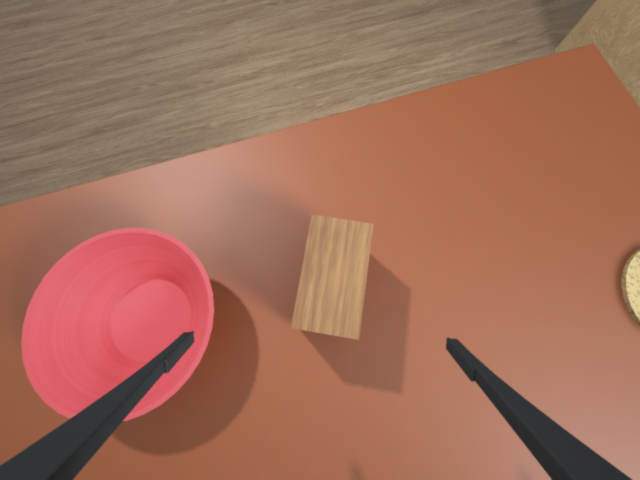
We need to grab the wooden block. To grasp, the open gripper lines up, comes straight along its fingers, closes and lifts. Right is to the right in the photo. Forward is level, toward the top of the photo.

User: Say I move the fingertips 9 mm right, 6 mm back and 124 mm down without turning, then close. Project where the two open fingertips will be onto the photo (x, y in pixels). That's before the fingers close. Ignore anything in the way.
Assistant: [265, 339] and [396, 342]

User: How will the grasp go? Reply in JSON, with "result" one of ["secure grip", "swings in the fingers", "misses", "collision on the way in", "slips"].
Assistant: {"result": "misses"}

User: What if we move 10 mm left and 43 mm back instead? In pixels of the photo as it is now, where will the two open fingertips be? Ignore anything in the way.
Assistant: [154, 453] and [431, 461]

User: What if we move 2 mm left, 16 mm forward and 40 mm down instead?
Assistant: [222, 304] and [410, 308]

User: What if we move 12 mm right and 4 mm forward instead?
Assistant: [224, 325] and [473, 331]

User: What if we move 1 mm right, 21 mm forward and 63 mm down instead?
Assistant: [238, 299] and [404, 303]
